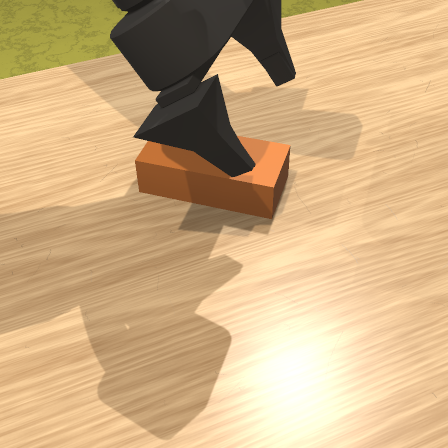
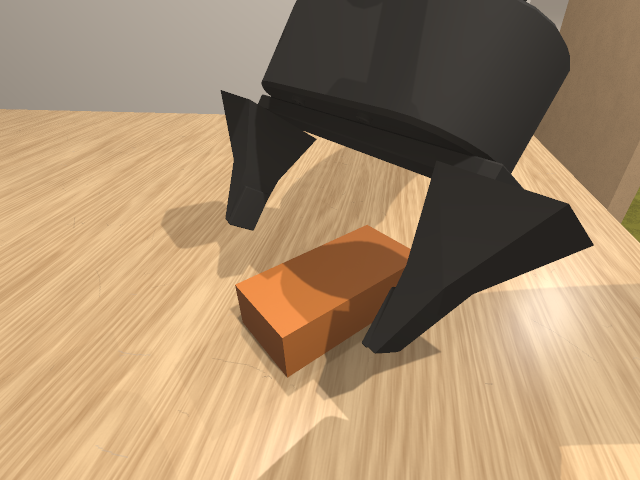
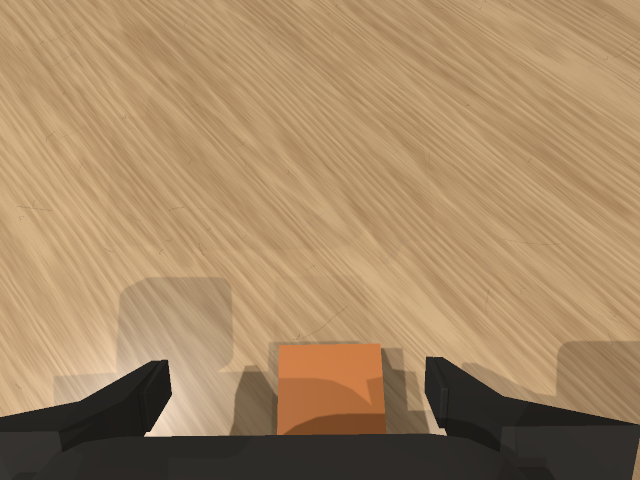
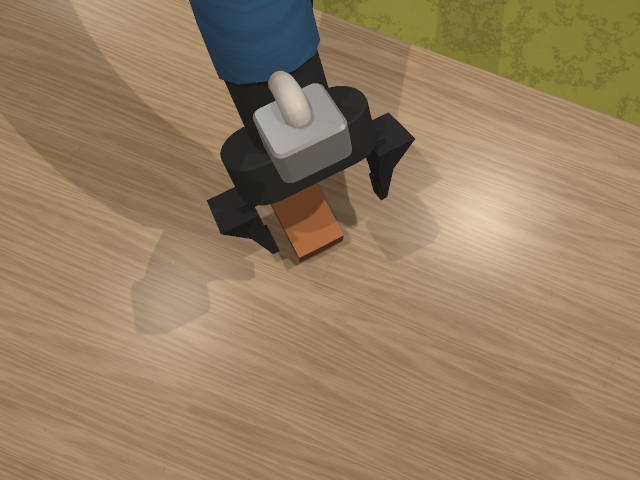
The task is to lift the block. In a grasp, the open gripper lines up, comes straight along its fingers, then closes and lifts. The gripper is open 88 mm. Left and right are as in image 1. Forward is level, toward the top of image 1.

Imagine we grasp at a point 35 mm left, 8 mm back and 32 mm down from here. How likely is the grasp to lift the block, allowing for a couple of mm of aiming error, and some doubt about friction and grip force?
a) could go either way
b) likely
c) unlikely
b
